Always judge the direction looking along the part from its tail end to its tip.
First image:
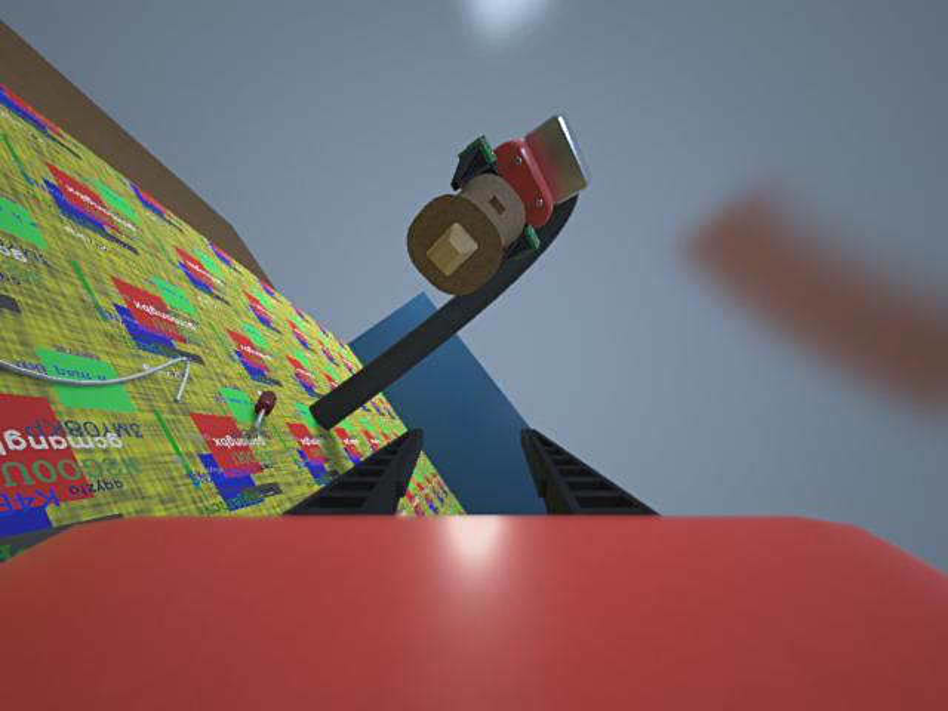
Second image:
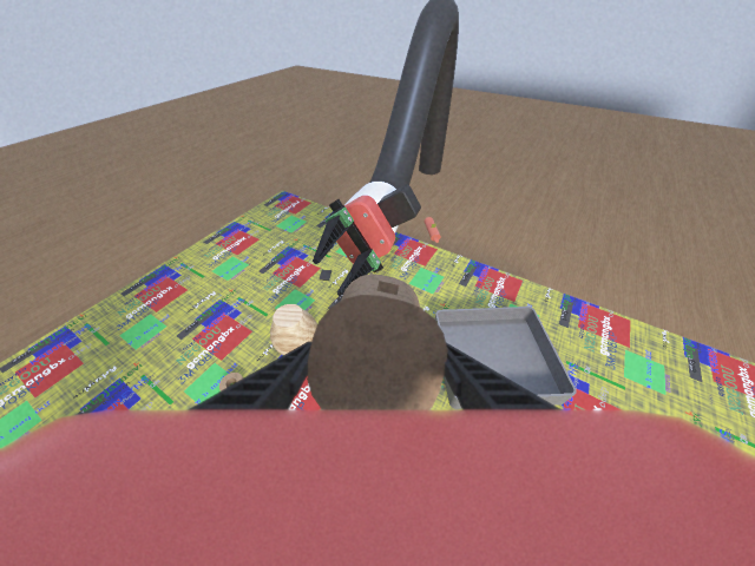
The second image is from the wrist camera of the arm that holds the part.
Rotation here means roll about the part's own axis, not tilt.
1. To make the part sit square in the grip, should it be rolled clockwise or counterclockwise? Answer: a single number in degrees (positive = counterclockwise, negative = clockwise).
13
